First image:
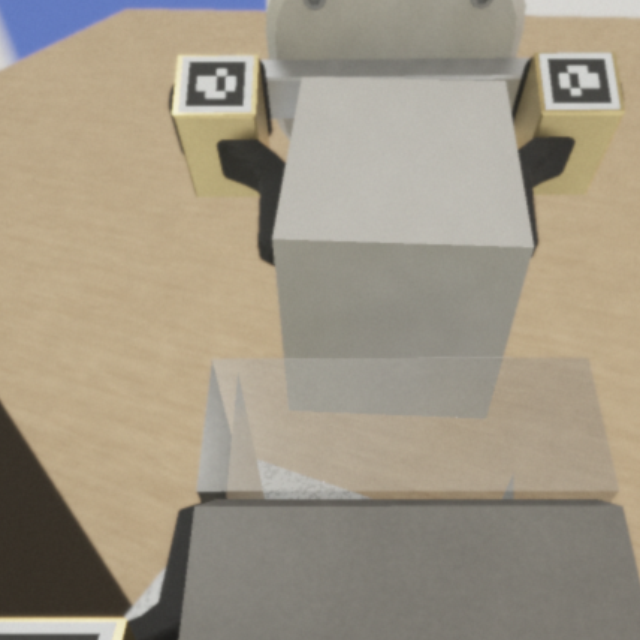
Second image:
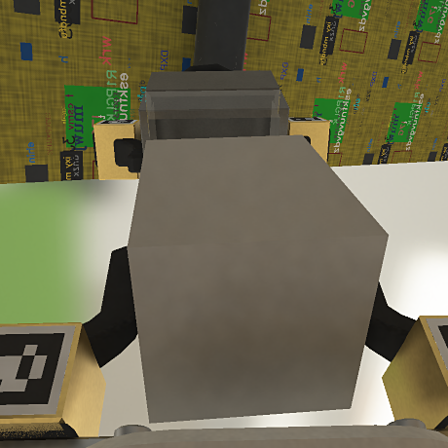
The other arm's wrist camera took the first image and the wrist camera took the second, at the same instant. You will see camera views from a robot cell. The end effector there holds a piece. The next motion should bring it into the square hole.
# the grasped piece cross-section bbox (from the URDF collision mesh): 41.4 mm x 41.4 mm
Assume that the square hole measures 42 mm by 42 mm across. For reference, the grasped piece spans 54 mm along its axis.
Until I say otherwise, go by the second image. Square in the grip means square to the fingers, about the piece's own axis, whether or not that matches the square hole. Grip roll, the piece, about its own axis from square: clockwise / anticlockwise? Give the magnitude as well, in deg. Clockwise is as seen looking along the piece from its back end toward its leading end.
0°
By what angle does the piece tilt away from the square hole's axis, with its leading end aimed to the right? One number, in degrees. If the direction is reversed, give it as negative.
-4
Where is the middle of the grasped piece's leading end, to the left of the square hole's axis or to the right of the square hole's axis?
right
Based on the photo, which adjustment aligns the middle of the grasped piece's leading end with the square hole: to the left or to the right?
left
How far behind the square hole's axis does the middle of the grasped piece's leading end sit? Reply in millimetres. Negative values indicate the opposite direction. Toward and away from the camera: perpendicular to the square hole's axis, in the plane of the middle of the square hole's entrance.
-4
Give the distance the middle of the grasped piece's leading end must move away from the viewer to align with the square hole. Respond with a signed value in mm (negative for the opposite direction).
4
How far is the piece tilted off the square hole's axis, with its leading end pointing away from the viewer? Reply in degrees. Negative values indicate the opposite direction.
5
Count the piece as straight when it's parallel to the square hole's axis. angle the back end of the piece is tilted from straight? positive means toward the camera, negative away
+5°
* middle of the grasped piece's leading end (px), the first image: (393, 340)
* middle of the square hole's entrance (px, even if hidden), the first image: (388, 456)
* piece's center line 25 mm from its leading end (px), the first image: (394, 255)
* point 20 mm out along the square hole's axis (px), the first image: (383, 357)
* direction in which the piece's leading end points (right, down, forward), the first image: [-0.06, 0.83, -0.56]
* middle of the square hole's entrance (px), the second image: (214, 177)
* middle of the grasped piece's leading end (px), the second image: (224, 207)
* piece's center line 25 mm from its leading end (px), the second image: (235, 254)
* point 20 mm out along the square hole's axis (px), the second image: (216, 207)
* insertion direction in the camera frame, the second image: [-0.02, -0.57, 0.82]
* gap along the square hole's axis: 28 mm
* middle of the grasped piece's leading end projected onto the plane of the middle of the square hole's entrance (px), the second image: (221, 165)
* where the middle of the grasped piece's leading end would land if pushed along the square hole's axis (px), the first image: (400, 470)
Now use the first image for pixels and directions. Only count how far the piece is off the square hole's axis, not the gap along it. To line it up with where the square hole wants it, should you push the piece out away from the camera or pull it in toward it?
Pull in
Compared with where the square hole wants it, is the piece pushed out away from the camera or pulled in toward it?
Pushed out
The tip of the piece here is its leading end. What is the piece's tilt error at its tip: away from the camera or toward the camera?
The tip is off by 5° toward the camera.
